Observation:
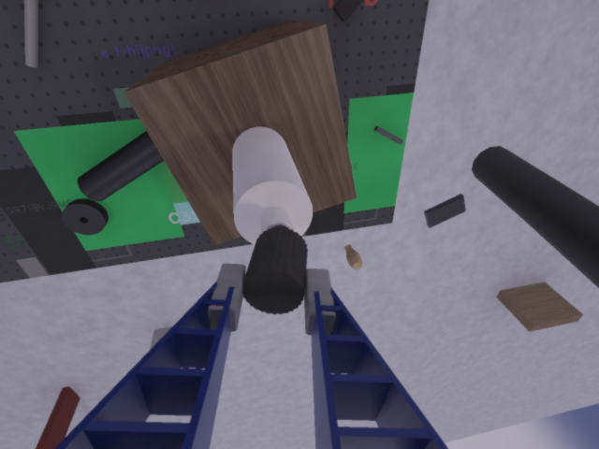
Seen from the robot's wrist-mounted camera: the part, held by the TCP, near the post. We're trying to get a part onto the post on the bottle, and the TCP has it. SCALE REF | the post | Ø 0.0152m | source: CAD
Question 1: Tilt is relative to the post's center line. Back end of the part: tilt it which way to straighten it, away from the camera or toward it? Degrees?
Away from the camera, 3°
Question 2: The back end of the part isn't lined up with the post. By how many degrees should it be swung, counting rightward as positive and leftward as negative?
+15°
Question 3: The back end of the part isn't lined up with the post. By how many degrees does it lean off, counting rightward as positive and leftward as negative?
-15°
